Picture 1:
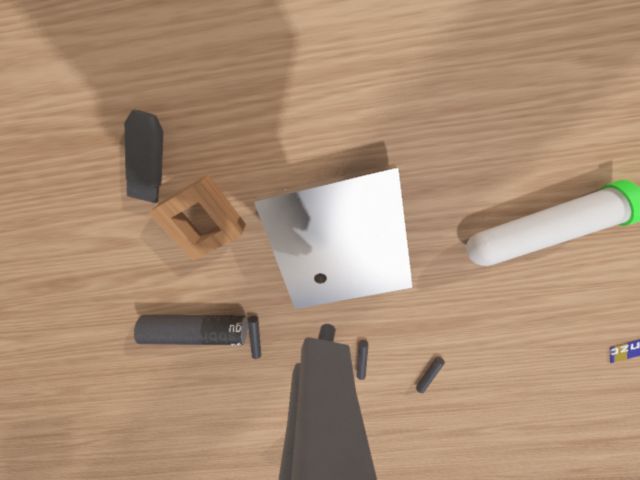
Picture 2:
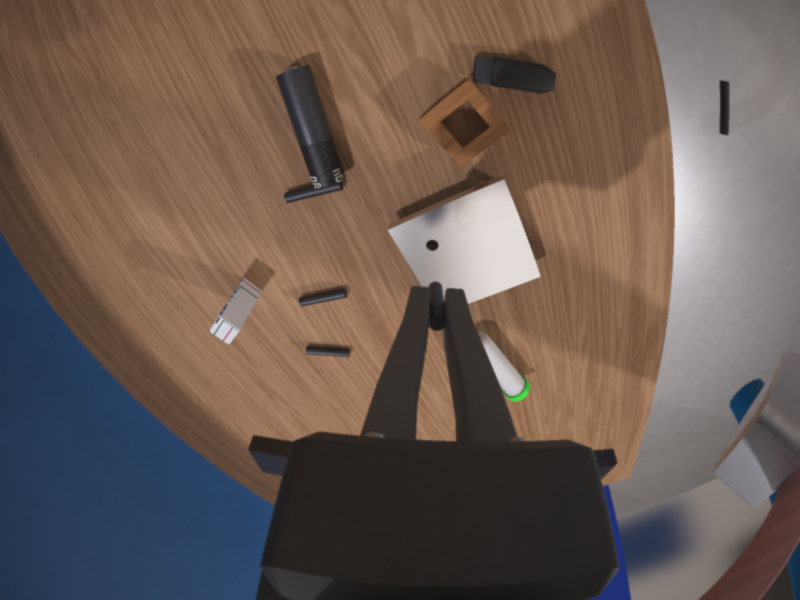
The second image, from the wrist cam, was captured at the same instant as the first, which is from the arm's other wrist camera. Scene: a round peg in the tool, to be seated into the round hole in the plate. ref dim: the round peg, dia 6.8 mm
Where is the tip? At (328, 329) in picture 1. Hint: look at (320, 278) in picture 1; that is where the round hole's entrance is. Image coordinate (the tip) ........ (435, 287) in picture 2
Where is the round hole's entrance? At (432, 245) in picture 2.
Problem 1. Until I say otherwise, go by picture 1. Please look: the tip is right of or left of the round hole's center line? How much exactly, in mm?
Right, 3 mm
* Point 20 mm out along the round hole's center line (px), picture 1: (320, 304)
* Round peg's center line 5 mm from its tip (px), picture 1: (326, 337)
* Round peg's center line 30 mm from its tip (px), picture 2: (437, 317)
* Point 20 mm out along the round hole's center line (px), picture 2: (432, 264)
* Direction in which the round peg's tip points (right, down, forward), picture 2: [0.07, -0.44, 0.90]
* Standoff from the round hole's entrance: 37 mm
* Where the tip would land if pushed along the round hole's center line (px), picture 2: (434, 250)
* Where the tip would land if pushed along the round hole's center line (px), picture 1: (326, 277)
